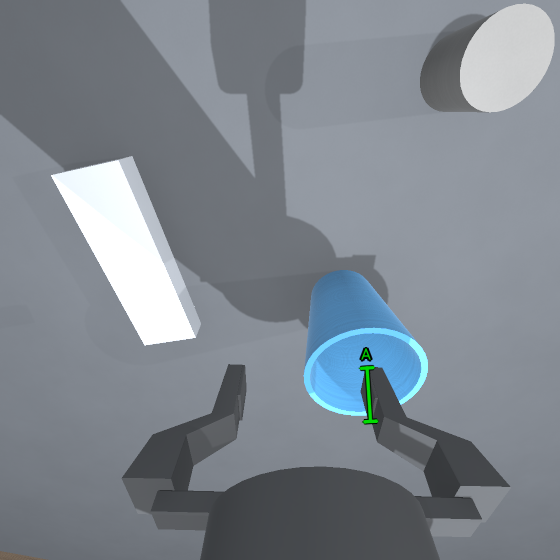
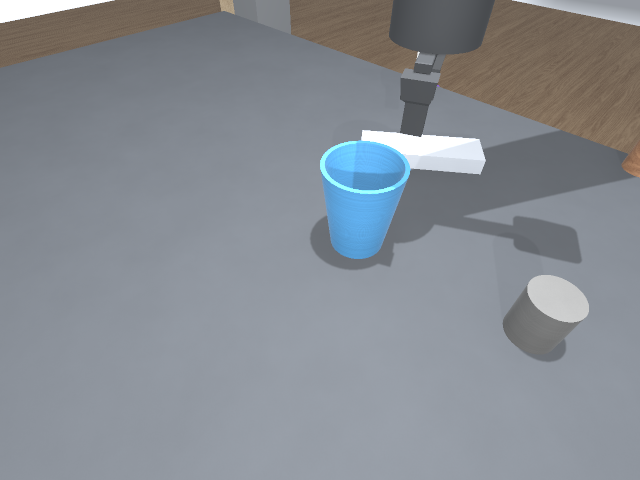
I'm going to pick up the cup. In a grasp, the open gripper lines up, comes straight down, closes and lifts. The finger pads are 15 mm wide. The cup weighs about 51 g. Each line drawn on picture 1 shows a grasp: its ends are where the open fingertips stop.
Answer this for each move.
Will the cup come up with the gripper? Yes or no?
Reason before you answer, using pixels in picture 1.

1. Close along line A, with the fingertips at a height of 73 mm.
Open fingertips: [367, 368] and [370, 421]
Way in: clear.
The fingers overlap it by 9 mm from their tips.
Width at the pads: 6 mm
Once gripped, the pads press on it head-on.
Weight: about 51 g
Center of mass: [350, 327], 31 mm horizontally from the middle of where it's gripped
The pads can hold that.
Answer: Yes
